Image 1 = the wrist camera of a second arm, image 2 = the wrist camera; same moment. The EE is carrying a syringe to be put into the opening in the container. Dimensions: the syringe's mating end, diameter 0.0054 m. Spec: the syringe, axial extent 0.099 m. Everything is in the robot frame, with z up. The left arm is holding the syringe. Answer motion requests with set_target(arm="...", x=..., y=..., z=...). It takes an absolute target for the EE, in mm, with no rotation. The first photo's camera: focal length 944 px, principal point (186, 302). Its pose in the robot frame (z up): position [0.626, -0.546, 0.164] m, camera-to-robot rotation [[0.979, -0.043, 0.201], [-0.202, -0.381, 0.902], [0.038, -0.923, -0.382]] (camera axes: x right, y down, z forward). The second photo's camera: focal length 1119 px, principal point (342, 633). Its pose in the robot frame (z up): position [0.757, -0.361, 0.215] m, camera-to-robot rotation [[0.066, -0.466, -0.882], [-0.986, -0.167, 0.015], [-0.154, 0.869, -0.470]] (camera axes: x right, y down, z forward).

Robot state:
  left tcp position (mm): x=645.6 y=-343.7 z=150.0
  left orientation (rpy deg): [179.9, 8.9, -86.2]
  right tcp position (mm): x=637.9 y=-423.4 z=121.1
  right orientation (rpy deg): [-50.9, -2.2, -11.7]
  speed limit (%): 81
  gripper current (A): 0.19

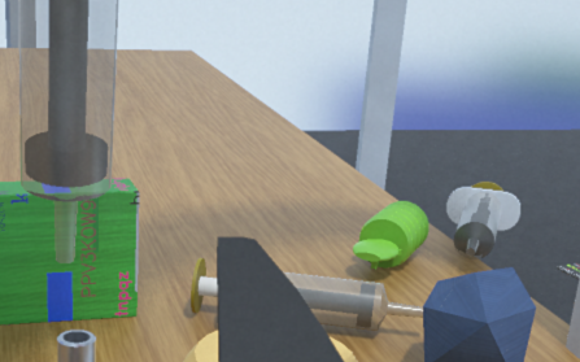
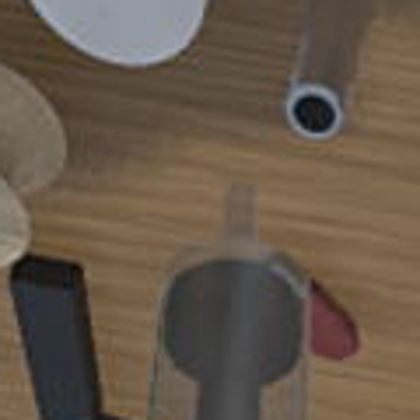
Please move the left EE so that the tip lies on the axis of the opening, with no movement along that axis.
set_target(arm="left", x=647.5, y=-351.4, z=150.0)
